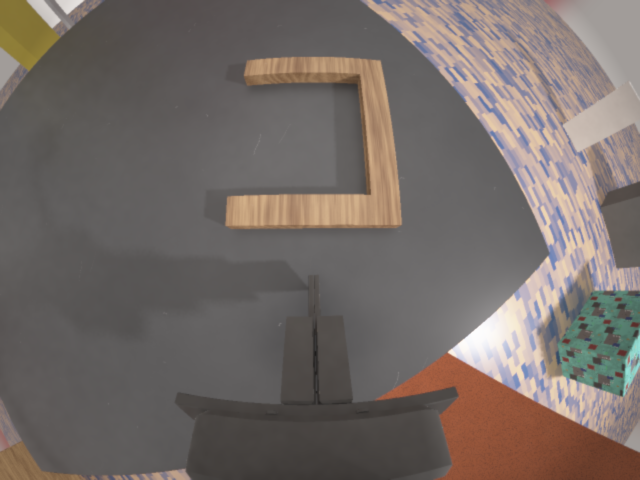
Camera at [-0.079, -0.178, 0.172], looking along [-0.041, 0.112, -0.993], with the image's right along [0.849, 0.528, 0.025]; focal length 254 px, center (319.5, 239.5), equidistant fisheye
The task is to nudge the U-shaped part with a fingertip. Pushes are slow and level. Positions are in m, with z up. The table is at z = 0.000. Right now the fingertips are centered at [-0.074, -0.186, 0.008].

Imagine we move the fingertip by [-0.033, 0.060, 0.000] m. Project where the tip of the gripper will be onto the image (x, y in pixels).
[319, 181]

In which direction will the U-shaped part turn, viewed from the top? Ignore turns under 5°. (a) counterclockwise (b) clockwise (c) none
c
